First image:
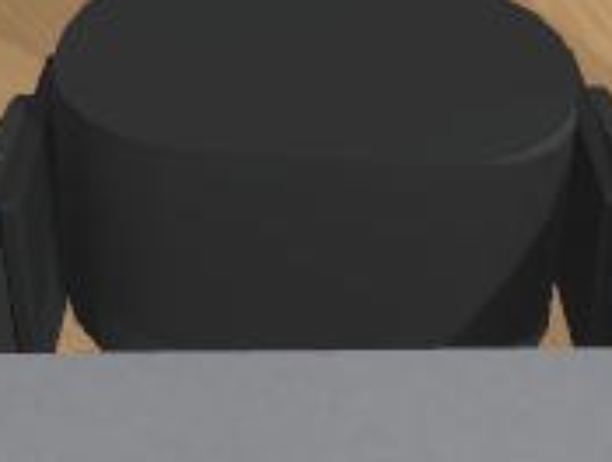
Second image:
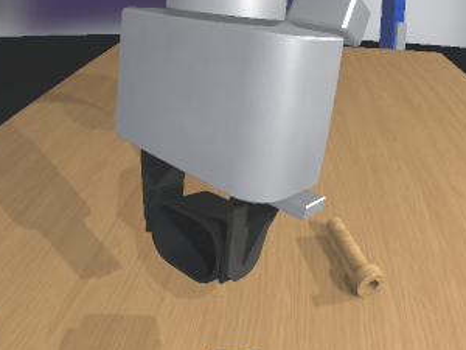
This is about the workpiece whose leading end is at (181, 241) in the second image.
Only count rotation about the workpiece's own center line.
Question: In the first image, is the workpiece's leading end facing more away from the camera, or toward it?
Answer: Away
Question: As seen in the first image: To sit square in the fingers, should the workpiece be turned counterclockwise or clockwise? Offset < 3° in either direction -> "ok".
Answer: Counterclockwise
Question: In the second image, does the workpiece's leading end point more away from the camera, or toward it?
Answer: Toward
